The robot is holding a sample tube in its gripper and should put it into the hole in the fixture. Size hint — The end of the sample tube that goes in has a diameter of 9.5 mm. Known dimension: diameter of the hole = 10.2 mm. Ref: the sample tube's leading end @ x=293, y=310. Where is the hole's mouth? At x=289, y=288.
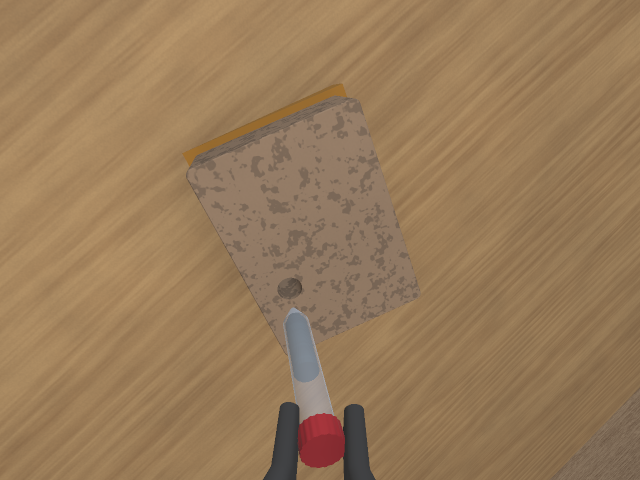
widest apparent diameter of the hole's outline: 25 px
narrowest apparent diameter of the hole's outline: 21 px
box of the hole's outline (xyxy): [277, 277, 302, 299]
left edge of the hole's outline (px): x=277, y=291
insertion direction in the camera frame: [-0.19, -0.38, 0.91]
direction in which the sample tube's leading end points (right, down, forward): [-0.18, -0.40, 0.90]
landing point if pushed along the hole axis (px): x=289, y=295
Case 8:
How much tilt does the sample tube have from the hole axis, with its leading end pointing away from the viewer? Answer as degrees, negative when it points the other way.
-1.4
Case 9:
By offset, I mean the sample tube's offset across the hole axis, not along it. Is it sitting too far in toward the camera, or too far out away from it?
Too far out away from it
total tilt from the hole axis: 1.5°
